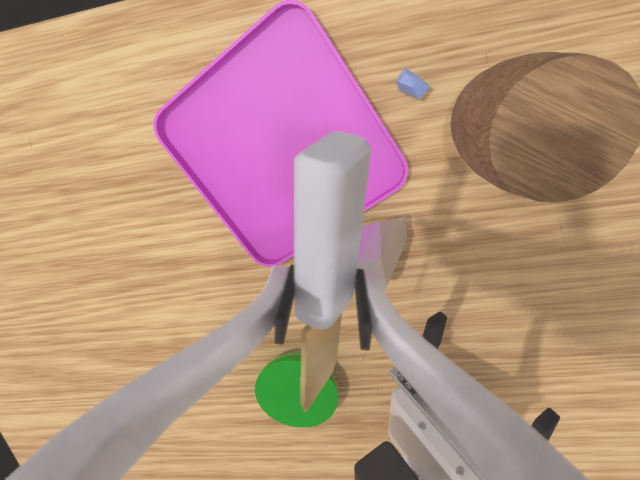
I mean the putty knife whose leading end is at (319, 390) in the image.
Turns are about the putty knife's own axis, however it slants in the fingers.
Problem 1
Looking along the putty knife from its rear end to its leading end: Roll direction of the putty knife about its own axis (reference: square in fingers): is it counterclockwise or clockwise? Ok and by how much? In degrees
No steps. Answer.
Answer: clockwise, 28°

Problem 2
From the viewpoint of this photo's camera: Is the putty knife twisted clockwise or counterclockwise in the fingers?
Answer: clockwise
